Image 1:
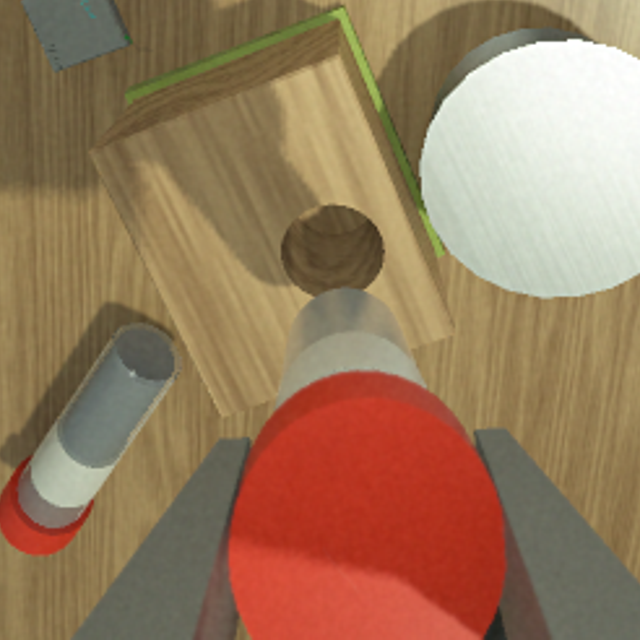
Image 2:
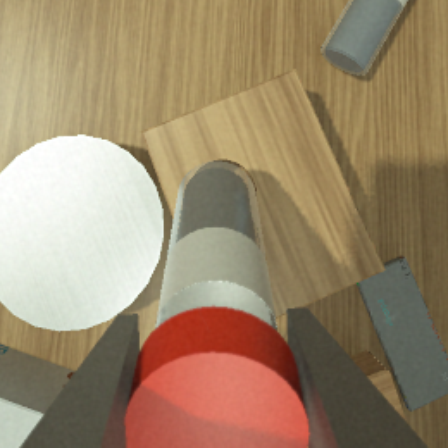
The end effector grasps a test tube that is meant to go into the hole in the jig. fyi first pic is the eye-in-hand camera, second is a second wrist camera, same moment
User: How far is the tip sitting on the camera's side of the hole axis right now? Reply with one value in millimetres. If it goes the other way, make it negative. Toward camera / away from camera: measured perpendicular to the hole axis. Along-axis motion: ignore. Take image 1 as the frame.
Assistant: -3.1
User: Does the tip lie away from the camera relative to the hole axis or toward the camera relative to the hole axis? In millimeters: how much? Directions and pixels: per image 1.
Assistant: Away, 3.1 mm
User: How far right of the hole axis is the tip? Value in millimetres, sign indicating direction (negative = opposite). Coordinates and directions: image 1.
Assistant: 2.8
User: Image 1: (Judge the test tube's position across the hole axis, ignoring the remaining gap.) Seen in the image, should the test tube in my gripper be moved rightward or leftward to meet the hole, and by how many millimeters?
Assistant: Leftward, 2.8 mm
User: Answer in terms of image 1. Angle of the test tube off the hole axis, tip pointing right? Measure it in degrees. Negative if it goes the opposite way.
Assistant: -1
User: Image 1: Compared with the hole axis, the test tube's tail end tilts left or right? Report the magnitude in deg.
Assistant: Right, 1°
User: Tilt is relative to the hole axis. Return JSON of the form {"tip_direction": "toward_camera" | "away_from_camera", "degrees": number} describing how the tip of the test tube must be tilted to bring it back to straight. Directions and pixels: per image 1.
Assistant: {"tip_direction": "toward_camera", "degrees": 21}
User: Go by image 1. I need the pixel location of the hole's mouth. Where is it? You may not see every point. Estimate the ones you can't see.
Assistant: [332, 252]
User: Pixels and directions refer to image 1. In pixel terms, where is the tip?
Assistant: [345, 348]
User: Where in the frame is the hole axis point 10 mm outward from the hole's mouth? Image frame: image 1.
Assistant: [332, 275]
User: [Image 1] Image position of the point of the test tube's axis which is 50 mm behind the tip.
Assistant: [357, 451]
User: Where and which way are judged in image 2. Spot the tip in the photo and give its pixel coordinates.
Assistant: [216, 196]
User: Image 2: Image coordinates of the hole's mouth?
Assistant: [222, 194]
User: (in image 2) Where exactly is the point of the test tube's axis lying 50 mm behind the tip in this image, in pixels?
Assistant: [216, 319]
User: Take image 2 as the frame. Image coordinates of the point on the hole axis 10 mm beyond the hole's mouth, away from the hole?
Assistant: [223, 198]
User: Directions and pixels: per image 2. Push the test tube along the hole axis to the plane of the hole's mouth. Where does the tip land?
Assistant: [214, 186]
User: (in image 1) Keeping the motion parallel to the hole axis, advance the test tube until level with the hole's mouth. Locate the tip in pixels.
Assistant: [344, 264]
